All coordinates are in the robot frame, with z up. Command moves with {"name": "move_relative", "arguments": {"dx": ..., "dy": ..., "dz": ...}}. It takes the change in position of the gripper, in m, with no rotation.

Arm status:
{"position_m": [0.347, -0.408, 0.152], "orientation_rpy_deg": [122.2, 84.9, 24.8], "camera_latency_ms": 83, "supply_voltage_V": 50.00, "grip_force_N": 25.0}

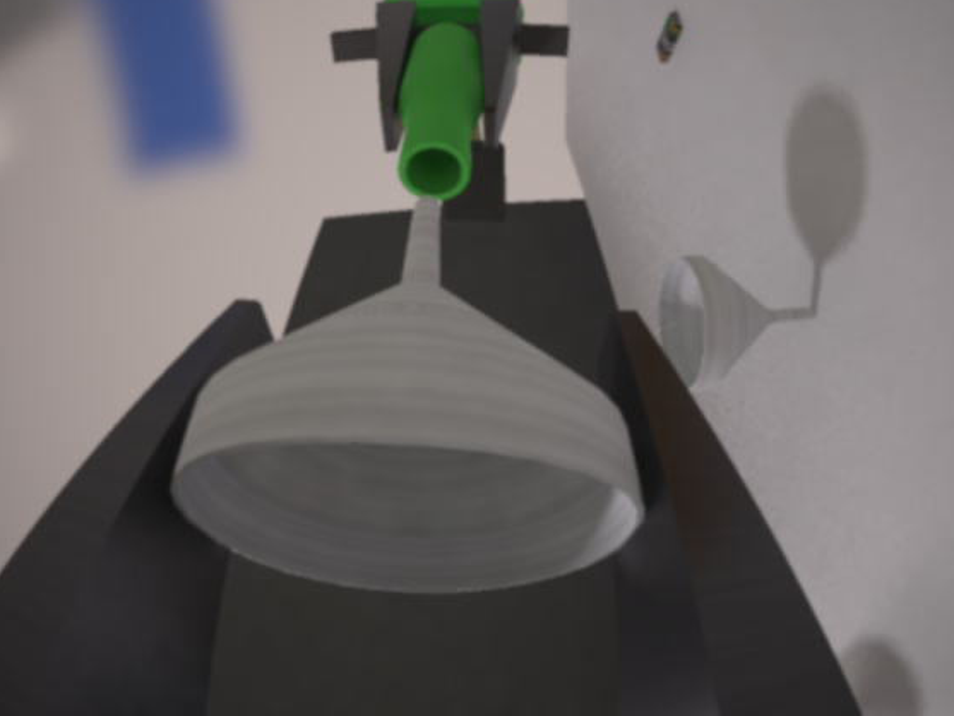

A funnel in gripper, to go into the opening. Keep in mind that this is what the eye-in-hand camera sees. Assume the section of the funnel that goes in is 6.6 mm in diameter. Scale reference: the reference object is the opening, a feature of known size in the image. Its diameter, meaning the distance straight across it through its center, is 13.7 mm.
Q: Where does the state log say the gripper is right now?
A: [0.347, -0.408, 0.152]
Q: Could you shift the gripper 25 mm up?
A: {"name": "move_relative", "arguments": {"dx": 0.000, "dy": 0.000, "dz": 0.025}}
